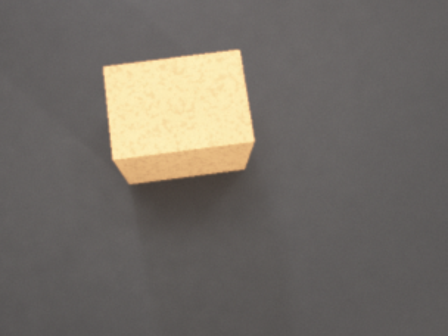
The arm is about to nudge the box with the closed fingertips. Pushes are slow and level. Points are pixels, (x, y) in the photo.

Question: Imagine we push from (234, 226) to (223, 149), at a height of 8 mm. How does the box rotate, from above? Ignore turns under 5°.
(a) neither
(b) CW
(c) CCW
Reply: c
